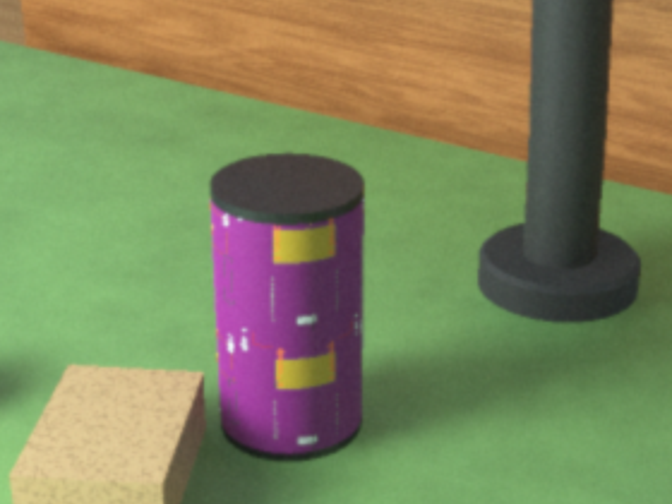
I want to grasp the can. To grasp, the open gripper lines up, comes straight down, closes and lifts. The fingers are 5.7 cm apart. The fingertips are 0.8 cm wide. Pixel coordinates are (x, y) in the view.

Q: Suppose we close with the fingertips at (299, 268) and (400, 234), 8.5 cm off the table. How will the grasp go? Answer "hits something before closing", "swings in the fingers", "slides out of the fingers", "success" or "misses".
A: hits something before closing
